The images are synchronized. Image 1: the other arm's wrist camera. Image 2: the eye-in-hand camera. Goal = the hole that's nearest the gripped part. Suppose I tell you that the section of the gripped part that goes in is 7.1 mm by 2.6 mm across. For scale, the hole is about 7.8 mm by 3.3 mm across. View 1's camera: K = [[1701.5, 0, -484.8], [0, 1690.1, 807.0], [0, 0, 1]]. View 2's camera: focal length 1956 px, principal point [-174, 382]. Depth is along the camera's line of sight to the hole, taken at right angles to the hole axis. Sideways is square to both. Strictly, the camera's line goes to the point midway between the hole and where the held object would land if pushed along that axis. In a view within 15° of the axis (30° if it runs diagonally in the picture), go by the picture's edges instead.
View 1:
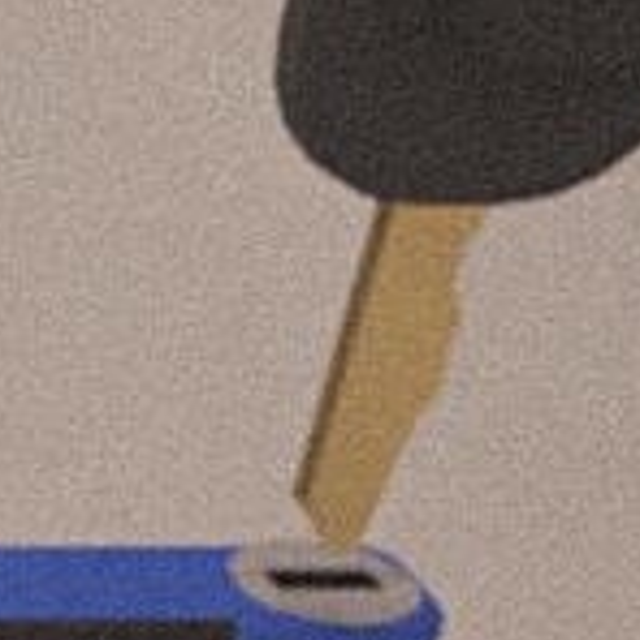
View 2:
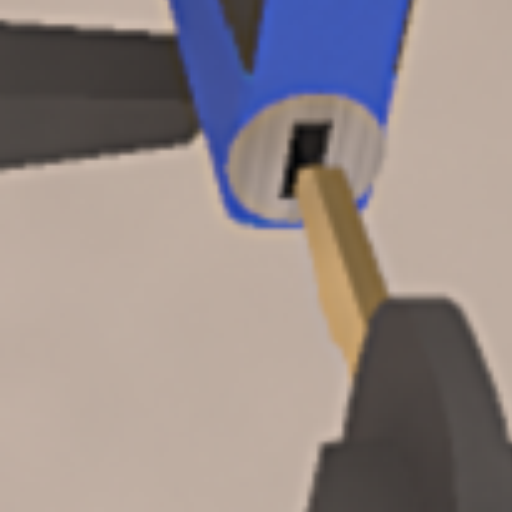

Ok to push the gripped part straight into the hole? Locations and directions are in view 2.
Yes. It's lined up and straight, so guide it straight in.
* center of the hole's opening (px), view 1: [323, 580]
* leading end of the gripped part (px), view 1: [335, 541]
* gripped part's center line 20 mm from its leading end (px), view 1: [422, 265]
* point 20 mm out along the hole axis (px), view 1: [407, 313]
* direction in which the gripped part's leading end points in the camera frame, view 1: [0.00, 0.81, 0.58]
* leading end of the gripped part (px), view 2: [313, 181]
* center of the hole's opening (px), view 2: [305, 159]
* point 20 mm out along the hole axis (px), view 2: [356, 310]
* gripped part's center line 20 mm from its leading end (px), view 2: [365, 337]
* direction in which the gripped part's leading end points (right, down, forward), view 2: [-0.01, -0.66, 0.75]
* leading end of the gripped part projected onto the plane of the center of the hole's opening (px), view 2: [305, 159]
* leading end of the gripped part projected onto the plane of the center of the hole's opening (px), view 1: [323, 580]
